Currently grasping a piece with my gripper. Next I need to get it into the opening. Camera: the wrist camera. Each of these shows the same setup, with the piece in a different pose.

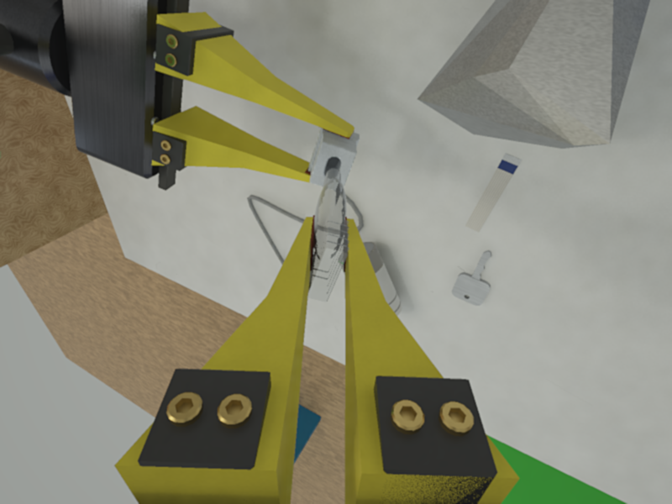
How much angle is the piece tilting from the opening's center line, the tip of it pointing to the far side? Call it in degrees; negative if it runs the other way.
0
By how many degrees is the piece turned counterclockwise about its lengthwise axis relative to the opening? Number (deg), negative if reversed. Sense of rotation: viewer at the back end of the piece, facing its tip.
0
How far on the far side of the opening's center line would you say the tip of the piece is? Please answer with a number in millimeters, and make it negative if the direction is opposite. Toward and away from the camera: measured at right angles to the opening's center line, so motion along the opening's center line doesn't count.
0.0
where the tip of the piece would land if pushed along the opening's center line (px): (332, 168)

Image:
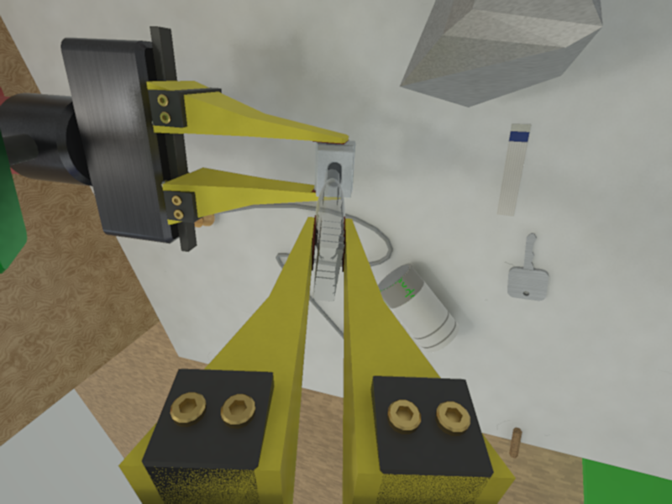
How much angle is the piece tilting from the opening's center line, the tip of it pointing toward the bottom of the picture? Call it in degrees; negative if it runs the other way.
-11
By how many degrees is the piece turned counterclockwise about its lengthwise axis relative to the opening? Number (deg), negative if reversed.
-5
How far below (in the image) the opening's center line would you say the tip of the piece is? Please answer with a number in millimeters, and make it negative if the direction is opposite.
+1.0
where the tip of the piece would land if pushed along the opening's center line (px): (331, 176)

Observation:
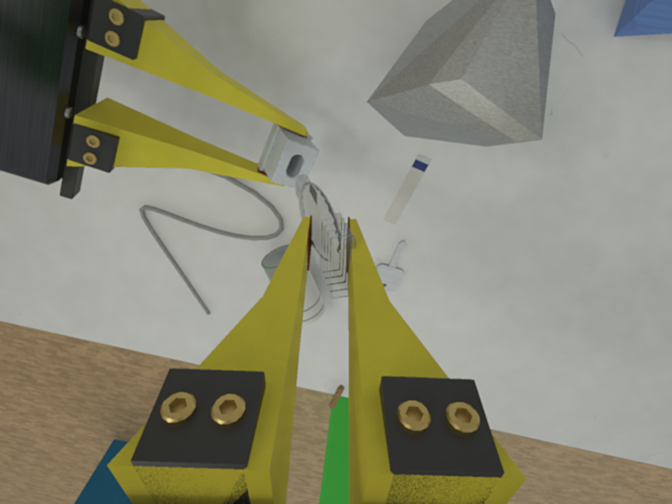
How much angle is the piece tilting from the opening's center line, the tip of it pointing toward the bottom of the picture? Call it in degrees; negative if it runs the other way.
+3
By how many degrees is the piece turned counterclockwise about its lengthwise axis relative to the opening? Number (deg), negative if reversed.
+25
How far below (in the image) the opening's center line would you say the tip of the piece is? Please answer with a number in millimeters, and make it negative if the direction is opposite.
+3.5
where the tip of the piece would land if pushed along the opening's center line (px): (293, 173)

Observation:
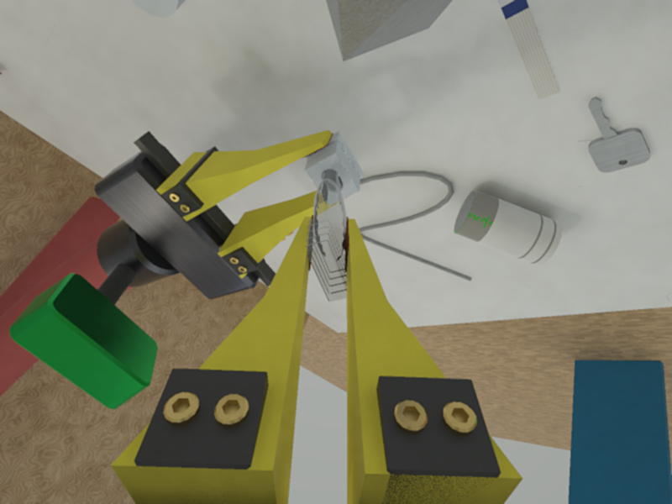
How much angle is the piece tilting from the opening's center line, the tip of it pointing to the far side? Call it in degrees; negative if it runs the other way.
+1
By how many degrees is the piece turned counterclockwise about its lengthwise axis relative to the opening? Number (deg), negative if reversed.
-13
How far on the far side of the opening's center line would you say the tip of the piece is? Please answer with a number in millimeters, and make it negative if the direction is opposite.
-1.6
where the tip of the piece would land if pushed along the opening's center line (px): (332, 177)

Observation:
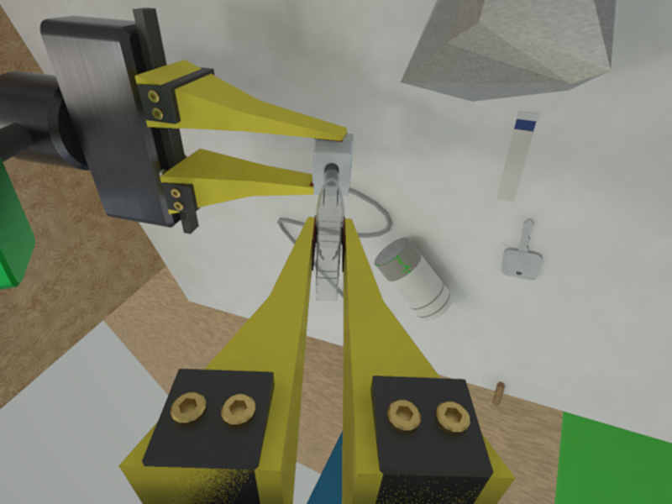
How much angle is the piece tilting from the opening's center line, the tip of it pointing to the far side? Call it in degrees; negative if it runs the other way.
0
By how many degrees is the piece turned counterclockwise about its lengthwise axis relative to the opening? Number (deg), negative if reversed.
0
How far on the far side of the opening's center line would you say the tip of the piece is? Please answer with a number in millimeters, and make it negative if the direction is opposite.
0.0
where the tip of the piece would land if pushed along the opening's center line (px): (331, 175)

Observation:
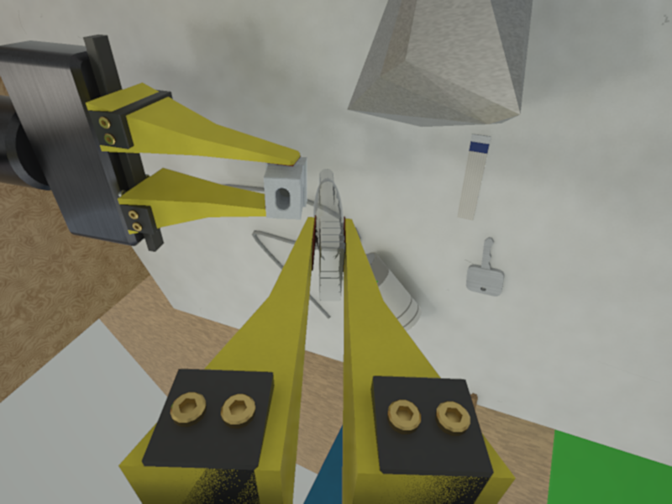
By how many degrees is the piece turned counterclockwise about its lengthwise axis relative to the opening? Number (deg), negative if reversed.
0
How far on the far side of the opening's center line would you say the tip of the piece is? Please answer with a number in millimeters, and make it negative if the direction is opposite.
-14.8
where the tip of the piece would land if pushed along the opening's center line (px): (326, 179)

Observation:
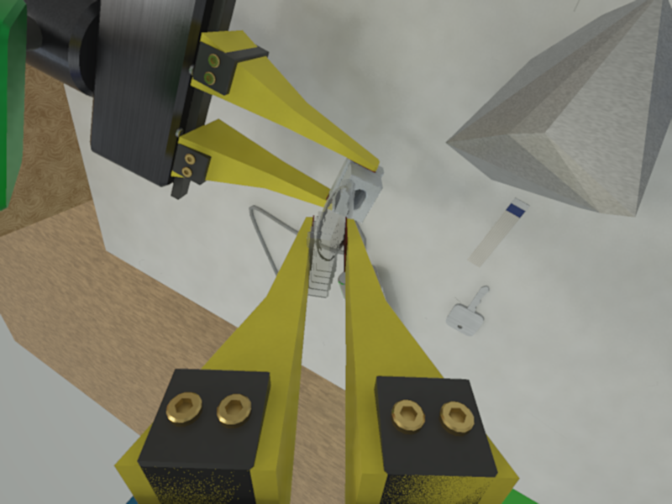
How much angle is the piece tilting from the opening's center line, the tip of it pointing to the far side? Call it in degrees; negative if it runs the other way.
+7
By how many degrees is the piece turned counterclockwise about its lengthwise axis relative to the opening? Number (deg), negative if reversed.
+22
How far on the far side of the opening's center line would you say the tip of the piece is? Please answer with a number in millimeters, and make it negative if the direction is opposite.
-9.2
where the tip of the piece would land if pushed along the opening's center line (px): (347, 184)

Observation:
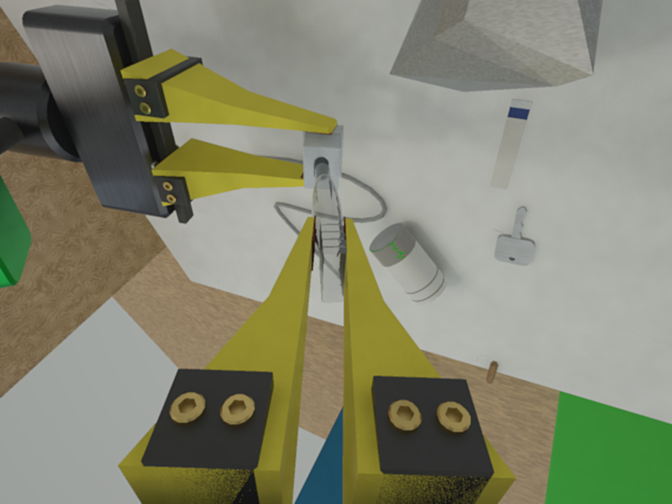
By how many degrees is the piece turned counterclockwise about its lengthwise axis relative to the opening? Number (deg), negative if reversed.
-1
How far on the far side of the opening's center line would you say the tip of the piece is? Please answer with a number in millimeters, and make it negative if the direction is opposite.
-1.5
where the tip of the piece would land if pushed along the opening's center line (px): (322, 166)
